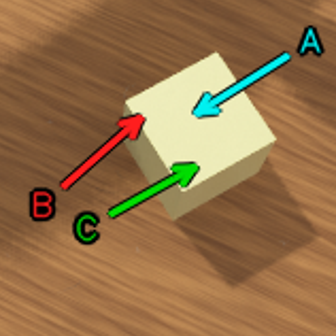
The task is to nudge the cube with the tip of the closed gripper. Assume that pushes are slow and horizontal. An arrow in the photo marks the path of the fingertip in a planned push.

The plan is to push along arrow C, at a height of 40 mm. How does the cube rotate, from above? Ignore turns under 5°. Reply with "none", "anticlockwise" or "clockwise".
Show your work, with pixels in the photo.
The push goes from (111, 213) to (193, 167).
In the photo, it goes mostly right.
The center of mass is at (194, 138). Projected to the push's height, it's at (198, 125).
The push's line passes below the center of mass.
Pushing right, below the center of mass, turns it counterclockwise.
Answer: anticlockwise
